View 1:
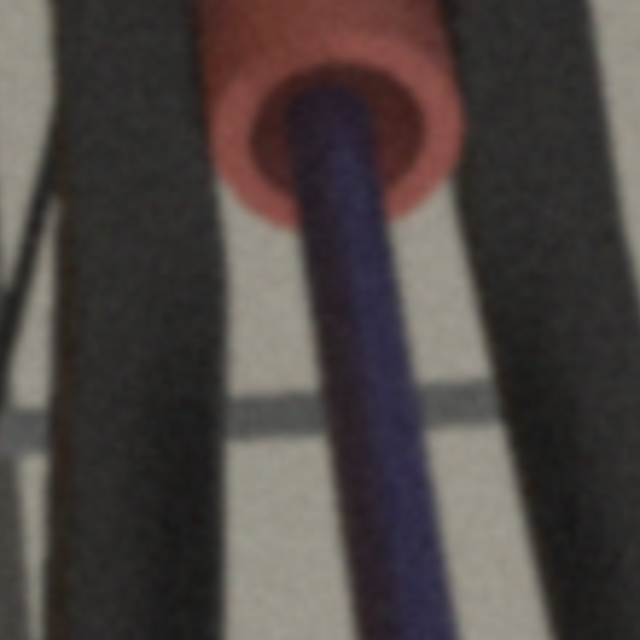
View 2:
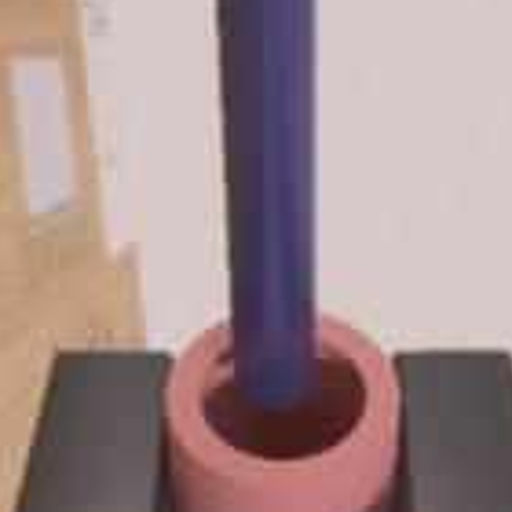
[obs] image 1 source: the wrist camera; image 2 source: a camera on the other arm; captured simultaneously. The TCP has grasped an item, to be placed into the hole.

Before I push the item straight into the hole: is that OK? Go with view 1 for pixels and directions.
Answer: Yes. It's lined up and straight, so slide it straight in.
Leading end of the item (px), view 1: [327, 121]
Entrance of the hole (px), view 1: [337, 136]
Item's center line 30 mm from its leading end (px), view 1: [381, 470]
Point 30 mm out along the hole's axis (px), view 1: [397, 481]
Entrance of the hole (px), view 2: [282, 394]
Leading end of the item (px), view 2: [274, 377]
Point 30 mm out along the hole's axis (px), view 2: [281, 22]
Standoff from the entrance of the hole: 0.2 mm
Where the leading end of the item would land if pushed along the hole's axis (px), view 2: [274, 378]
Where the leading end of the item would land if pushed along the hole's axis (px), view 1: [326, 119]
